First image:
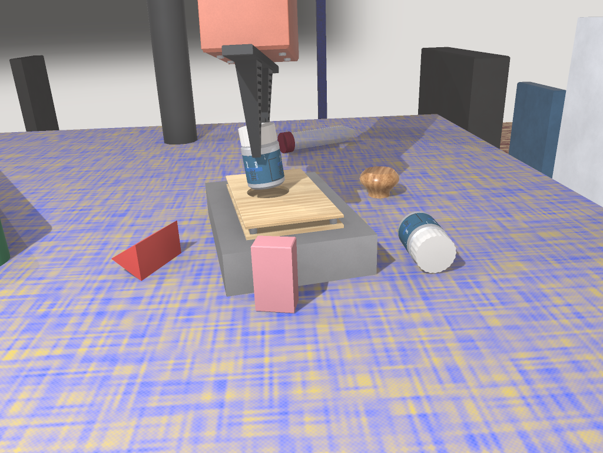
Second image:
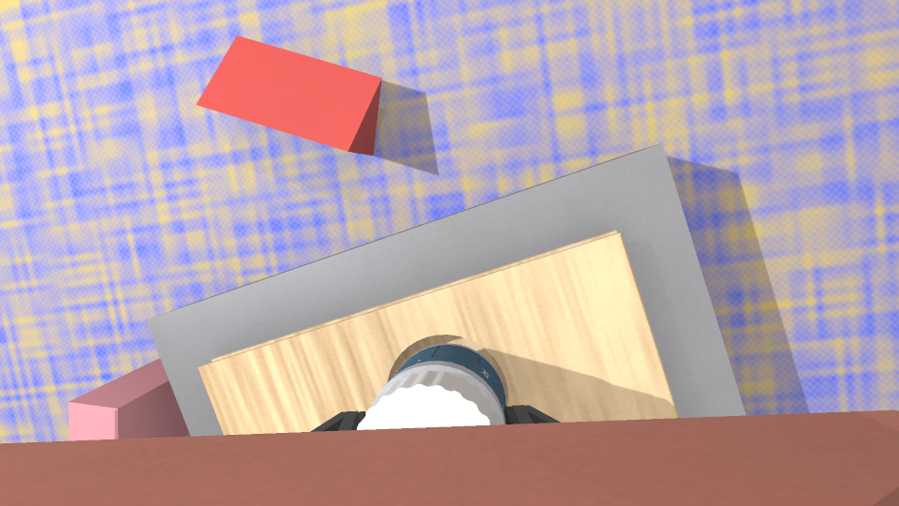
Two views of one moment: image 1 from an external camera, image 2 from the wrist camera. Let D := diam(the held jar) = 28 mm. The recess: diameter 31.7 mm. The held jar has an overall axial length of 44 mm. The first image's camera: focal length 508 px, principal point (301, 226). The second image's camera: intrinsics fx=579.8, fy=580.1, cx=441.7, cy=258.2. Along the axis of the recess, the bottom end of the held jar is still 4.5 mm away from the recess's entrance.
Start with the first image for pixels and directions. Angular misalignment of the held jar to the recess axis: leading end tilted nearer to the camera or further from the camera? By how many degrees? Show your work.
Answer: If it were straight, the held jar would be seen about 73° from end-on
It's seen about 76° from end-on
Its back end leans 76 - 73 = 3° further from the camera, so its leading end points nearer to the camera
So: nearer, 3 degrees
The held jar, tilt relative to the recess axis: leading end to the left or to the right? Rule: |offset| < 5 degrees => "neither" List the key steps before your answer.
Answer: Leading end at (266, 184)
20 mm back along its center line: (262, 158)
If it were straight, that would be at (265, 158)
The difference has a component of 3.2 px to the left
At about 1.36 px/mm, that's 3.2 / 1.36 = 2.4 mm
Its back end leans asin(2.4 / 20) = 7° that way, so its leading end points to the right
So: right
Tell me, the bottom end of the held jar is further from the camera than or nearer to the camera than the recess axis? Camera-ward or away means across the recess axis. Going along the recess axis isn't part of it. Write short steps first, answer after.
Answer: The first image: leading end at (266, 184), recess at (268, 191)
The second image: leading end at (449, 397), recess at (446, 394)
Let g be the gap along the axis, d the offset away from the first image's camera, and s the offset to the right in the first image
s ≈ -0.6 mm
In the first image it looks 4.8 mm out along the axis: 0.95 g + 0.31 d = 4.8
In the second image it looks 0.9 mm across the axis (right is positive): 0.87 d + 0.5 s = 0.9
Solving: g = 4.6 mm, d = 1.4 mm
So: further
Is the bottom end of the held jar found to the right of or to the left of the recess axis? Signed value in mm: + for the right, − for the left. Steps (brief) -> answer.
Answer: Leading end at (266, 184), recess at (268, 191)
Gap along the axis ≈ 4.5 mm
Pushed straight in, it lands at (267, 190)
Its miss has a component of 0.8 px to the left
Scale that way ≈ 1.33 px/mm
Offset = 0.8 / 1.33 = 0.6 mm
So: -0.6
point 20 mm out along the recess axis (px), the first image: (266, 165)
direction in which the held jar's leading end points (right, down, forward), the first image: [0.15, 0.93, 0.32]
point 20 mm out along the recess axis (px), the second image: (434, 426)
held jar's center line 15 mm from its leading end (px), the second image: (443, 414)
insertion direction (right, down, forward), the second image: [0.15, -0.13, 0.98]
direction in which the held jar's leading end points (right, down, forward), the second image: [0.11, -0.01, 0.99]
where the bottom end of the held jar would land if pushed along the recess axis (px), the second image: (451, 391)
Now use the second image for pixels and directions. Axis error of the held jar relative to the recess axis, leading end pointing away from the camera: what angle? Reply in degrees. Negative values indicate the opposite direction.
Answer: 8
